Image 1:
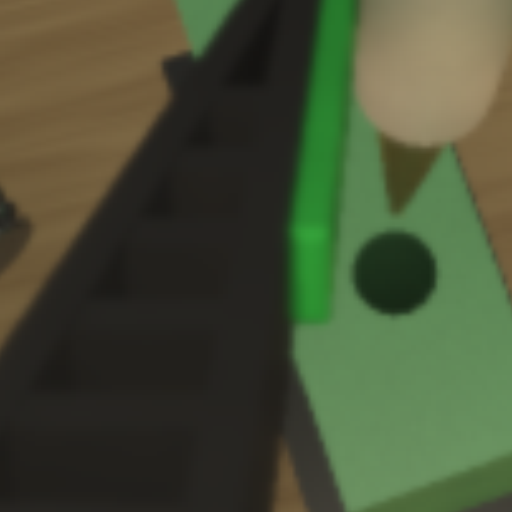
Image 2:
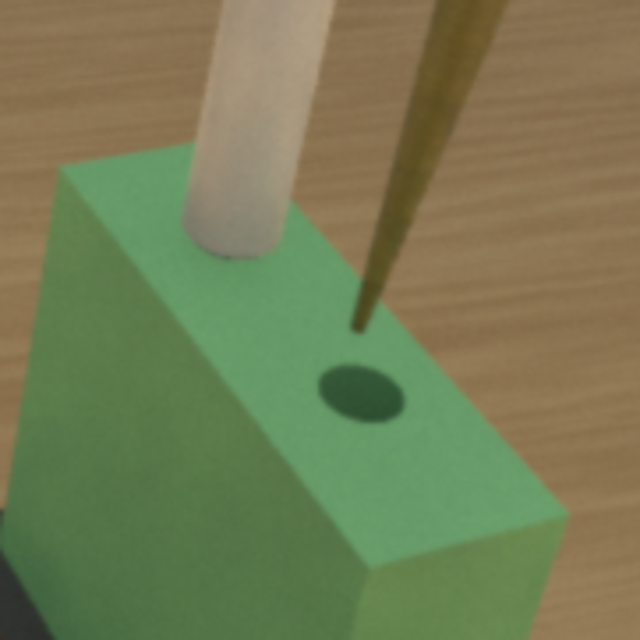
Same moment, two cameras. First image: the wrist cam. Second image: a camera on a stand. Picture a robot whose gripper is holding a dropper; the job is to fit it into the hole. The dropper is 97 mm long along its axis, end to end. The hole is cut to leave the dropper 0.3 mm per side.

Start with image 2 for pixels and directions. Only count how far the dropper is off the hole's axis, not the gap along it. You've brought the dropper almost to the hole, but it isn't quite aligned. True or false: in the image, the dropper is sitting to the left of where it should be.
True
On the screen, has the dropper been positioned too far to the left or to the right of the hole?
It has been positioned too far to the left.
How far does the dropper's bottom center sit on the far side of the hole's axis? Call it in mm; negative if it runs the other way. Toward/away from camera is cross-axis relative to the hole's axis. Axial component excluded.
+5.2
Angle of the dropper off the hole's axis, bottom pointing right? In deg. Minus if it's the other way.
-4
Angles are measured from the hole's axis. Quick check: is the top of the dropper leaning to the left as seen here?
No.
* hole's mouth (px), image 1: x=394, y=272
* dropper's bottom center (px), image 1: x=396, y=208
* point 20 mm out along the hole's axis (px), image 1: x=389, y=229
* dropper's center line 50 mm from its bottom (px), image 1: x=423, y=83
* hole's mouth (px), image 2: x=361, y=393
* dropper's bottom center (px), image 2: x=357, y=328
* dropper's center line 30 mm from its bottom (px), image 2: x=449, y=65
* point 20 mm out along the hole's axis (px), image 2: x=407, y=217
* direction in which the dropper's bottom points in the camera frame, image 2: [-0.17, 0.81, 0.56]
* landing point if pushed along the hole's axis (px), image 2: x=350, y=354
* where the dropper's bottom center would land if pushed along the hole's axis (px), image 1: x=397, y=215
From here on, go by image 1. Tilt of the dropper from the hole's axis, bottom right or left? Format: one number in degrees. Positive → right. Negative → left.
-3
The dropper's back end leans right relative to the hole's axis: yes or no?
yes
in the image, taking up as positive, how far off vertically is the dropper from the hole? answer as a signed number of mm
+5.5 mm
